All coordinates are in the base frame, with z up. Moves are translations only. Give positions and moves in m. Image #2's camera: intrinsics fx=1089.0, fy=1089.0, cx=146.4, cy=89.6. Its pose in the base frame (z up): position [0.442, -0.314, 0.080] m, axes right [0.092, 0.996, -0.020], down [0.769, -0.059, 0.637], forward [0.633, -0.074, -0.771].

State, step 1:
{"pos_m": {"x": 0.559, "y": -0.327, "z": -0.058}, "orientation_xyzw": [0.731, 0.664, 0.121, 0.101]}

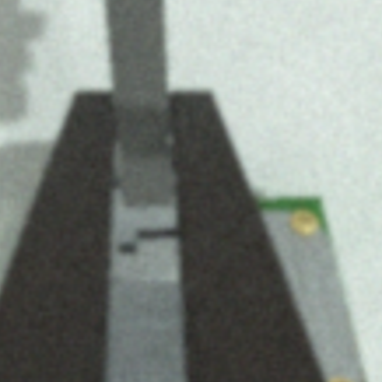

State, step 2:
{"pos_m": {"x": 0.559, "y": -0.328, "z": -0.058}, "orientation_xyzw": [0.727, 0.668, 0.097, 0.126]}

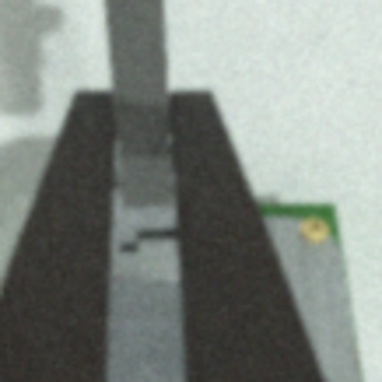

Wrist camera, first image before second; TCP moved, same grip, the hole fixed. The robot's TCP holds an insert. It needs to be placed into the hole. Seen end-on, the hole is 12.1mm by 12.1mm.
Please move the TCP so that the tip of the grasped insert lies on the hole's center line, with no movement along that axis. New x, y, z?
{"x": 0.559, "y": -0.328, "z": -0.067}
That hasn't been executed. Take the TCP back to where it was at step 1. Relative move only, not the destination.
{"x": 0.000, "y": 0.001, "z": 0.000}
